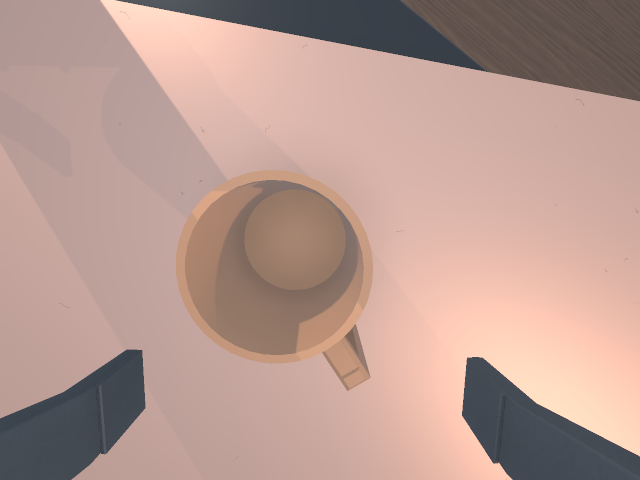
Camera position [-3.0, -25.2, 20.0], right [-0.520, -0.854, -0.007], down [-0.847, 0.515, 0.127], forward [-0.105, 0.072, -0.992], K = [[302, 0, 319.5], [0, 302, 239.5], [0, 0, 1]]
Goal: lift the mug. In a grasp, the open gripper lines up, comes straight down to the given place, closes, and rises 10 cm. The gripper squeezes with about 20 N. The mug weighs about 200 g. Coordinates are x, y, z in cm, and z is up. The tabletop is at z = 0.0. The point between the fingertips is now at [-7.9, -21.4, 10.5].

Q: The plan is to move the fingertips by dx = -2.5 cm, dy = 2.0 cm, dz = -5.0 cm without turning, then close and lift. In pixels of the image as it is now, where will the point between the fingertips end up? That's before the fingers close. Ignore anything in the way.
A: [301, 382]

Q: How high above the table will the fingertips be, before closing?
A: 5.4 cm

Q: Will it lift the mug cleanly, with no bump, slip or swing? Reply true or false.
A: false

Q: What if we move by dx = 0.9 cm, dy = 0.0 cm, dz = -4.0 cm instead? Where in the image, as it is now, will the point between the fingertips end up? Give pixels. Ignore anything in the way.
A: [298, 316]

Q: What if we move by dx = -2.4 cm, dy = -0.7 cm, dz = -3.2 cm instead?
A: [349, 376]

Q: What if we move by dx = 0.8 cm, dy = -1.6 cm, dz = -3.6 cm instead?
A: [328, 303]

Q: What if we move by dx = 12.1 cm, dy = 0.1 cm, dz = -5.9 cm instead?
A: [179, 116]

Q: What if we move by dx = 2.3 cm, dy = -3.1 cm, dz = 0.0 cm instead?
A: [347, 280]

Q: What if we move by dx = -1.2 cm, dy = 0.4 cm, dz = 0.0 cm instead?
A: [311, 416]

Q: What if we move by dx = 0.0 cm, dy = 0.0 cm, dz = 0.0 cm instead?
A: [304, 383]
